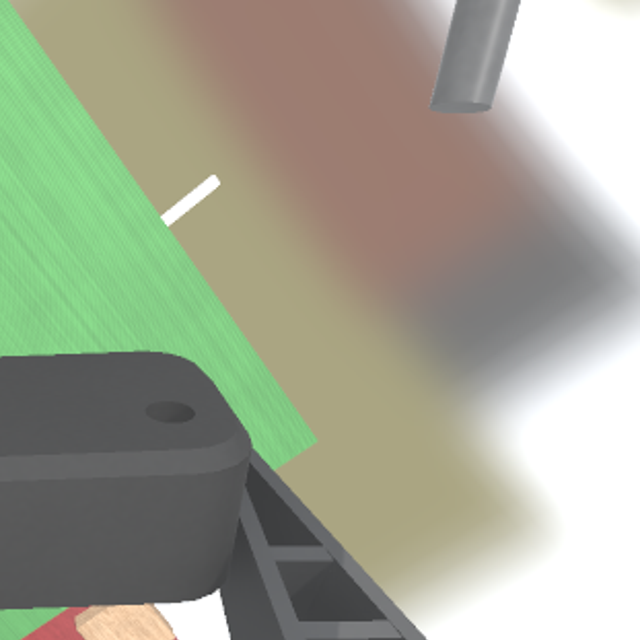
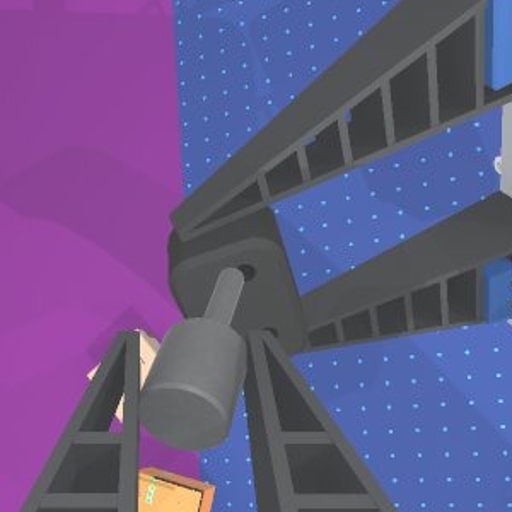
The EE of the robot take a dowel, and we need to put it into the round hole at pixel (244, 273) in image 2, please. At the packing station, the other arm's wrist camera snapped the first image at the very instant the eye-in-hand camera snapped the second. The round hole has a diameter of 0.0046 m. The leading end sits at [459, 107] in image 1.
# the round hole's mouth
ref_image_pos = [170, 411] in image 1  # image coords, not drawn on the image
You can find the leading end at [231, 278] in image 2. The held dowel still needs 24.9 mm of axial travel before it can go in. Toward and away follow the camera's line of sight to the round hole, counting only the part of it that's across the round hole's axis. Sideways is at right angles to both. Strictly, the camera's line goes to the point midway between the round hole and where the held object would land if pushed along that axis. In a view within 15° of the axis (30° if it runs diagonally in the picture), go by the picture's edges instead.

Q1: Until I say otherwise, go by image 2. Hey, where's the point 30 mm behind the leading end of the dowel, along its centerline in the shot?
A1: [185, 409]
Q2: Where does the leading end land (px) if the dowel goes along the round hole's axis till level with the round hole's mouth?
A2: [220, 197]
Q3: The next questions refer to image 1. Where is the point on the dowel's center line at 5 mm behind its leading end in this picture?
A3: [479, 32]
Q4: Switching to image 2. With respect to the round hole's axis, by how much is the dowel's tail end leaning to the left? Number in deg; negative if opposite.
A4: 16
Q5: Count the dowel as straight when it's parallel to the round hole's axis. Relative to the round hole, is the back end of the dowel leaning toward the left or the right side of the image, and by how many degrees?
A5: Toward the left side, 16 degrees
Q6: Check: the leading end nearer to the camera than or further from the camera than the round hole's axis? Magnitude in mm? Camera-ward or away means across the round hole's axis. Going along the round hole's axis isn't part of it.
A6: Nearer, 18.8 mm
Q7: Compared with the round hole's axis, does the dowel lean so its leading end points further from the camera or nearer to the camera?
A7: Further
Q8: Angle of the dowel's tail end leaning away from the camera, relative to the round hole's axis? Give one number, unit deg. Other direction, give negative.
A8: -5
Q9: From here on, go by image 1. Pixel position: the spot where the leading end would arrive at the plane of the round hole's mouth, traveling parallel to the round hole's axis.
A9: [375, 407]
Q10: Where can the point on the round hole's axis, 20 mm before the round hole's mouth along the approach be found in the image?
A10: [196, 185]
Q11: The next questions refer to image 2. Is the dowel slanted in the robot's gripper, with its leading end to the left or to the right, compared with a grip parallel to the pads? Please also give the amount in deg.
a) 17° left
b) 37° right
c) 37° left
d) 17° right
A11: d
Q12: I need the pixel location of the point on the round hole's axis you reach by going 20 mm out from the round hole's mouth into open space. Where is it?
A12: [255, 338]
